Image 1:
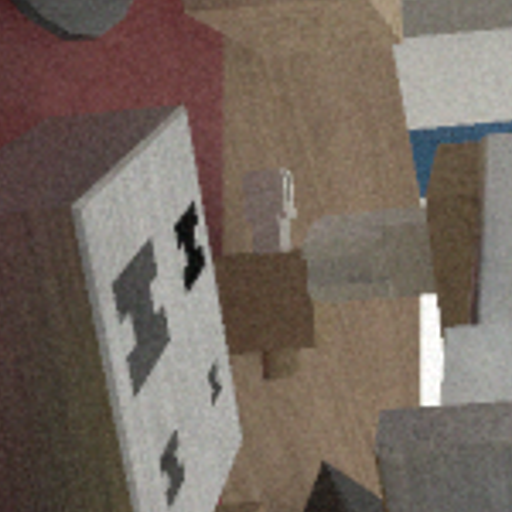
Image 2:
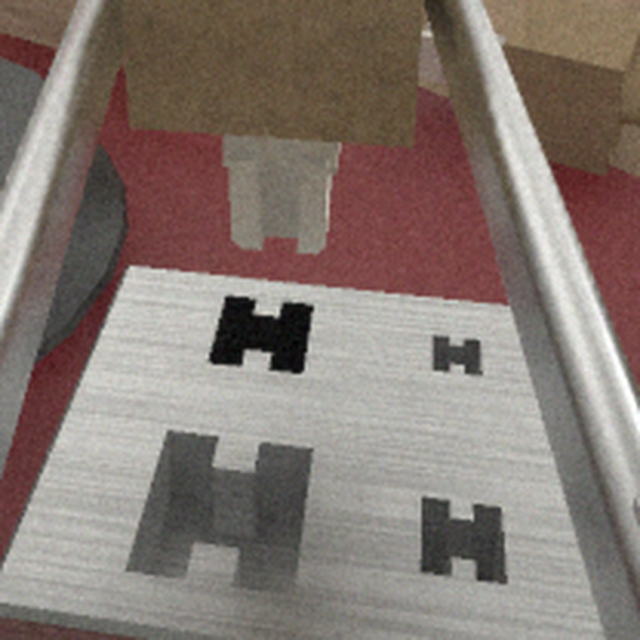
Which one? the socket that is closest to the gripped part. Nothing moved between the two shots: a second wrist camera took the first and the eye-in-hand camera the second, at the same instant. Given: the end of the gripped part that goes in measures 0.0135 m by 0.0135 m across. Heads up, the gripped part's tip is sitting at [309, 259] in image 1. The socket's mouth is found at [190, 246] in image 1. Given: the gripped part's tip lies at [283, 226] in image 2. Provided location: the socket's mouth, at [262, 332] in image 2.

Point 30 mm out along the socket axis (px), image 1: [333, 233]
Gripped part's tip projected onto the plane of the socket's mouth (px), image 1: [188, 270]
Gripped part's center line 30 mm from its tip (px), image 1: [454, 248]
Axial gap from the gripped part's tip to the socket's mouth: 25.0 mm
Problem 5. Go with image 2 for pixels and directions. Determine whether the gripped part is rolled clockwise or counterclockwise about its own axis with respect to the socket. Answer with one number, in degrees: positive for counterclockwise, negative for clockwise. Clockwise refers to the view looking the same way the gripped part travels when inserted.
1.6
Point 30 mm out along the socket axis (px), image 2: [262, 182]
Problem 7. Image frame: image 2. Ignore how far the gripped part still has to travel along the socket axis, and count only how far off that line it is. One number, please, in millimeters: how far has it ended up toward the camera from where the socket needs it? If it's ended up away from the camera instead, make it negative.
+4.2 mm
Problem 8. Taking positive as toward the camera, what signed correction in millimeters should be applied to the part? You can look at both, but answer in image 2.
-4.2 mm
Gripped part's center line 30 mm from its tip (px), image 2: [283, 52]
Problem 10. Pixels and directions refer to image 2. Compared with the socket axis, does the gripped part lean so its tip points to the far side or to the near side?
Far side
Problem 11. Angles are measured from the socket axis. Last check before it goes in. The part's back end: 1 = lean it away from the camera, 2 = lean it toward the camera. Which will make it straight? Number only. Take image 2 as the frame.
1
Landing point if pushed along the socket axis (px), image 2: [282, 352]
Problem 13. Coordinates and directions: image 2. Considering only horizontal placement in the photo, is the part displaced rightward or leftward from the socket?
It's displaced rightward.
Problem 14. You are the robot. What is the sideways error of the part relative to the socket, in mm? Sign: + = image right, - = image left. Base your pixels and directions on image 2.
+3.2 mm
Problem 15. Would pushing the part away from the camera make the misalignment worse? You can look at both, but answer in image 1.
No
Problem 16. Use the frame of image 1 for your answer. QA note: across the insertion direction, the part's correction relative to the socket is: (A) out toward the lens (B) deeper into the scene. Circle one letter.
B
